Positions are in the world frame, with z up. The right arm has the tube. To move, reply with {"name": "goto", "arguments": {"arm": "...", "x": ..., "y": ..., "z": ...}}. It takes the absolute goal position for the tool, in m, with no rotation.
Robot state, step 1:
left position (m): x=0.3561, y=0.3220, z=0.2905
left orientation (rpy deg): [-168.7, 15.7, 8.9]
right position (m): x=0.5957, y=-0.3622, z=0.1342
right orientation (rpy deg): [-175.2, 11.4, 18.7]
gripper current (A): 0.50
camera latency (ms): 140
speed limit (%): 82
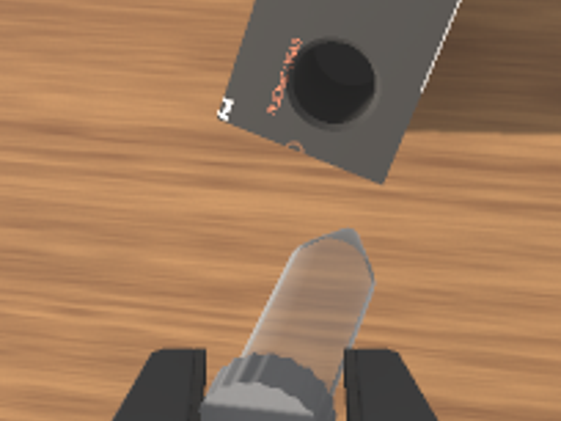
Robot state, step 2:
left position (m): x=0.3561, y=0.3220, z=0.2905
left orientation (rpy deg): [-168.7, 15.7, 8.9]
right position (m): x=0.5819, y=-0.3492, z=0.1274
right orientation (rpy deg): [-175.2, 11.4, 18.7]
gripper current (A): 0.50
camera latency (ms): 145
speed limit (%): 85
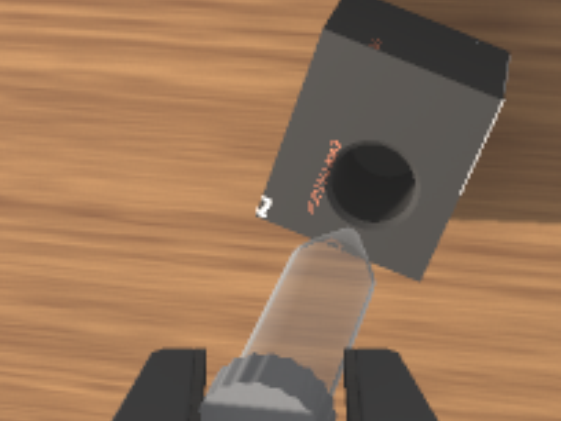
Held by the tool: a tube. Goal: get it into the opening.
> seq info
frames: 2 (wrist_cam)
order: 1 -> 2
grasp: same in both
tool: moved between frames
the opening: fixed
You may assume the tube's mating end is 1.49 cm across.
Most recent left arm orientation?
[-168.7, 15.7, 8.9]
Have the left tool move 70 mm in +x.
{"name": "goto", "arguments": {"arm": "left", "x": 0.4261, "y": 0.3220, "z": 0.2905}}
